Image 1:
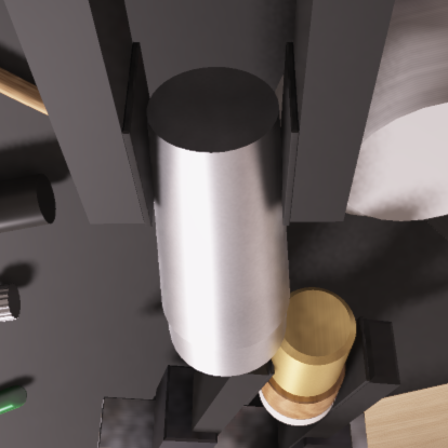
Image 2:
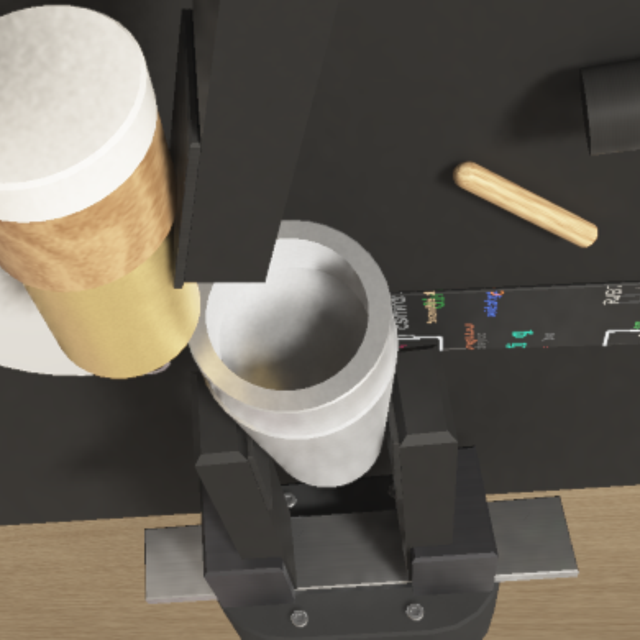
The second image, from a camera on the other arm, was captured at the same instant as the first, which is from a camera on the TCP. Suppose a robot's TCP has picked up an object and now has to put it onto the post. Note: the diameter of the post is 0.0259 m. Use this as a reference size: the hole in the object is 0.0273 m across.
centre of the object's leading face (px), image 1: (228, 323)
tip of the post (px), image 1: (315, 322)
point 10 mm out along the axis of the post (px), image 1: (319, 308)
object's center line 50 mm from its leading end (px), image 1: (220, 215)
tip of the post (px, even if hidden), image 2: (127, 314)
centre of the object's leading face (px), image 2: (285, 312)
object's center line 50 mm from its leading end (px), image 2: (311, 391)
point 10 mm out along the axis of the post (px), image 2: (139, 340)
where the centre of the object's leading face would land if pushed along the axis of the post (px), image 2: (284, 304)
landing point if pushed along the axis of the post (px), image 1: (228, 326)

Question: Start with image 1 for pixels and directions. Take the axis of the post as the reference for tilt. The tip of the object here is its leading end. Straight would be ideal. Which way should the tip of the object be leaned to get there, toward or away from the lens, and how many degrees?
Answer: Away from the lens, 7.7°

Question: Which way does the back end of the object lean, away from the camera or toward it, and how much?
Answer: Away from the camera, 7.7 degrees.

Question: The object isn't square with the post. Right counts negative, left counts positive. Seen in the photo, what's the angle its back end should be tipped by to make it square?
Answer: -3.9°

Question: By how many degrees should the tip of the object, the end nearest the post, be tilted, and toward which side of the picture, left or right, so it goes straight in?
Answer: 3.9° to the left

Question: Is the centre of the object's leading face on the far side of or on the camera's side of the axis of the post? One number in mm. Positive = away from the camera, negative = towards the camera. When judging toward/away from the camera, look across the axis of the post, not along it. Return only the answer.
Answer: -6.0

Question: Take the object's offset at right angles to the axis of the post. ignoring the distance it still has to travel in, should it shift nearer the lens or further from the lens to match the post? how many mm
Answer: further from the lens, 6.0 mm

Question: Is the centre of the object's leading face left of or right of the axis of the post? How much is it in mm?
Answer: left, 26.1 mm

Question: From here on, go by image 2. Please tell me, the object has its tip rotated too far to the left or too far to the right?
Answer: Too far to the left.

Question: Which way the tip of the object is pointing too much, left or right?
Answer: It points too much to the left.
